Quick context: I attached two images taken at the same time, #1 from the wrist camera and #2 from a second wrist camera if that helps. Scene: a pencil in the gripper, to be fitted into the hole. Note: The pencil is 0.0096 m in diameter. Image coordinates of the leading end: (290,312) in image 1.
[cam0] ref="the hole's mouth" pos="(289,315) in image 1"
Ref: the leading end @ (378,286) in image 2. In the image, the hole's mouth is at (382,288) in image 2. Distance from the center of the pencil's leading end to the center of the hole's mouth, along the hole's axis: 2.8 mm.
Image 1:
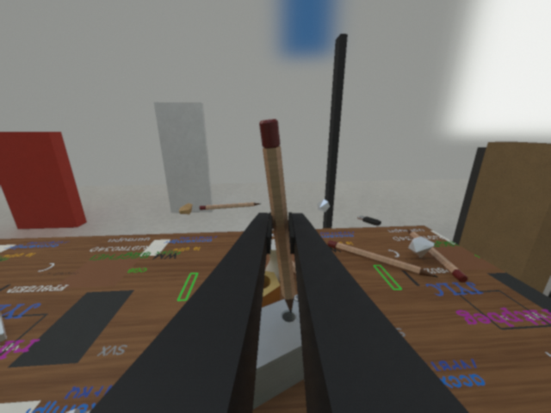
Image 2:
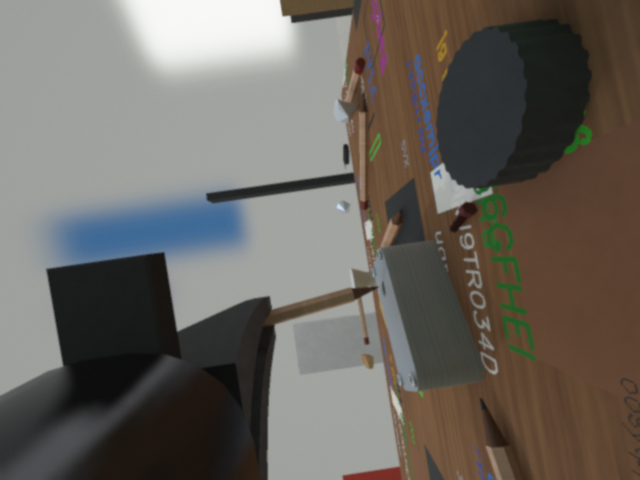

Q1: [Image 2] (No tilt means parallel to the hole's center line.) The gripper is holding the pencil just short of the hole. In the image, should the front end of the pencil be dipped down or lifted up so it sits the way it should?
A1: down
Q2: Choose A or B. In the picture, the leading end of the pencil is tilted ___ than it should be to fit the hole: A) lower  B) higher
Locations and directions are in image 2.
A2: B
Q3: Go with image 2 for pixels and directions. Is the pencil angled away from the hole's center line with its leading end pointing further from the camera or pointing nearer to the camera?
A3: Further
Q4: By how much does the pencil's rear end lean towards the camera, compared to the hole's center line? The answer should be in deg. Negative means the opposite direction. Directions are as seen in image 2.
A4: 4
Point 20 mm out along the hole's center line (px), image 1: (289,293)
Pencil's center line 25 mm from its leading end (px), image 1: (287,286)
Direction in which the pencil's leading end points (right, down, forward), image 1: [0.11, 0.91, 0.41]
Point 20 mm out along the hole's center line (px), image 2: (352,292)
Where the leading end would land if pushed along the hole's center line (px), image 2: (382,286)
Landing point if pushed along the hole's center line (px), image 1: (290,315)
